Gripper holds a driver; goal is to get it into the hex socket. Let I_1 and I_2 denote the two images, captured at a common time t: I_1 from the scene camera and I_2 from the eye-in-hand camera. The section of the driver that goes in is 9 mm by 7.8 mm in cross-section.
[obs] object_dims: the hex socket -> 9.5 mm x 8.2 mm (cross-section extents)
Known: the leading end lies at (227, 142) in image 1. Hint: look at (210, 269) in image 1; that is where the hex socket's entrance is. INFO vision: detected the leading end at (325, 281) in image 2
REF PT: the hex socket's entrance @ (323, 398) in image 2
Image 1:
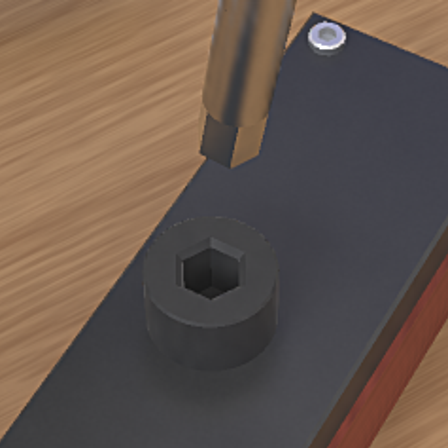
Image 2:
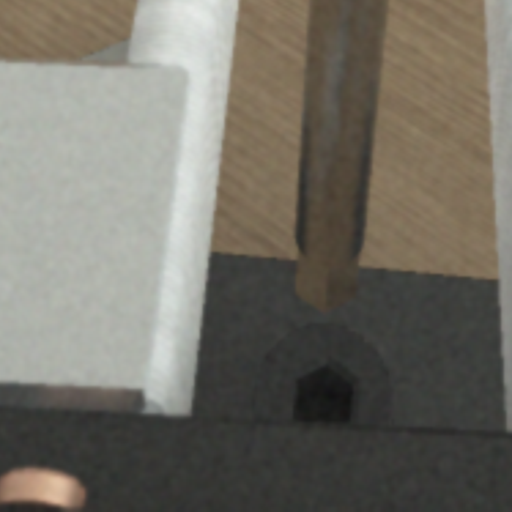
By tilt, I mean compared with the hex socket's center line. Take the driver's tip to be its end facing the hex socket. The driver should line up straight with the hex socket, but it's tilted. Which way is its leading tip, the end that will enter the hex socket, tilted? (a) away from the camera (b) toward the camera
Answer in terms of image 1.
a

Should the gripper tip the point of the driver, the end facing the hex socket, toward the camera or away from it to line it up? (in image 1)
Toward the camera

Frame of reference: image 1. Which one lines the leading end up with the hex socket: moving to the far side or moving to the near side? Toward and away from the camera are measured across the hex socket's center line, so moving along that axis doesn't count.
Far side

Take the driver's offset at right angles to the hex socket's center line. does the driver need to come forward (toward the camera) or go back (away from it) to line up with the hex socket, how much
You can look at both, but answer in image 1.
back, 1.6 mm

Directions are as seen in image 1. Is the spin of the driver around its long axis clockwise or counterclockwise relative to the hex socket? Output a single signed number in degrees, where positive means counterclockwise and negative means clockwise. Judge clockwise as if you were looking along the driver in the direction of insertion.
3

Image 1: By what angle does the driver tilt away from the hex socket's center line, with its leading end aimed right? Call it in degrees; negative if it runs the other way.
-7

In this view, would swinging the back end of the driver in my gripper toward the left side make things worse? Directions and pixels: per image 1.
No
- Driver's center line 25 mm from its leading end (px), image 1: (252, 23)
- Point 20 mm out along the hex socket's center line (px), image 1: (208, 180)
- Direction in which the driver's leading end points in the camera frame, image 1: [-0.14, 0.41, 0.90]
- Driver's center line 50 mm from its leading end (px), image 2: (348, 6)
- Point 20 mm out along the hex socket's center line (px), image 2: (323, 339)
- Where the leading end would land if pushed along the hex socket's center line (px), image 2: (325, 374)
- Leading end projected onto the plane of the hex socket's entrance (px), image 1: (229, 277)

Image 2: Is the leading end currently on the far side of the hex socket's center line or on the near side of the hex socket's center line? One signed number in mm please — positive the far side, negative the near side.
3.1

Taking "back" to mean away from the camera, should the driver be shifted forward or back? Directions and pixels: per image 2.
forward
